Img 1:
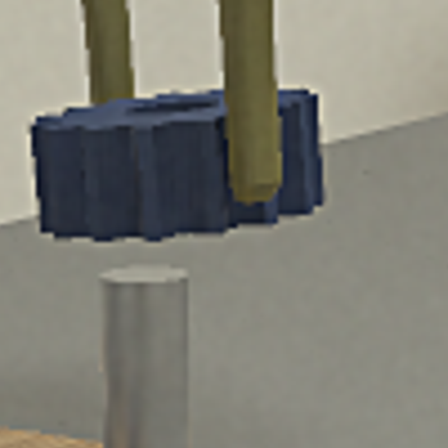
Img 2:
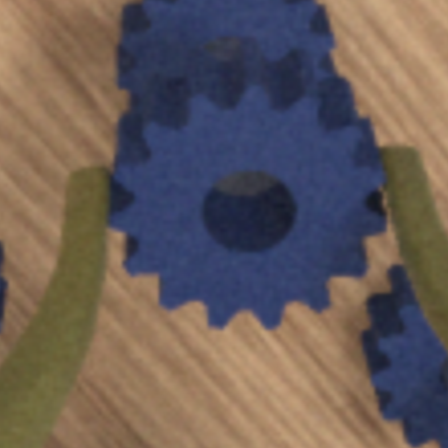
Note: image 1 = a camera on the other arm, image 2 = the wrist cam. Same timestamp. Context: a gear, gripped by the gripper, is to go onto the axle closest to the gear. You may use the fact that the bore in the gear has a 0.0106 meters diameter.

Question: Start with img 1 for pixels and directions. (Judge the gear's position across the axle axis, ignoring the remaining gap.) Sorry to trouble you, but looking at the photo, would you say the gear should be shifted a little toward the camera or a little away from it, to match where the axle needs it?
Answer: toward

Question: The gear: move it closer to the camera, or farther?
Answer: Closer

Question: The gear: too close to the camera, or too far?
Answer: Too far

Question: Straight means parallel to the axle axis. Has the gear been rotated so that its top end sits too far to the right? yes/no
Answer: no

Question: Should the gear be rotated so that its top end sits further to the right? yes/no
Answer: yes

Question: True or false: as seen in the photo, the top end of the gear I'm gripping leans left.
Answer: True

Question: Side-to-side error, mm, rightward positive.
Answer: 4.1 mm

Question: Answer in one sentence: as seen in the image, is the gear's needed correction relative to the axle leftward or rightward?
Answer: Its needed correction is leftward.

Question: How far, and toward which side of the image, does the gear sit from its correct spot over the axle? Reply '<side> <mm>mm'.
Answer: right 4.1mm
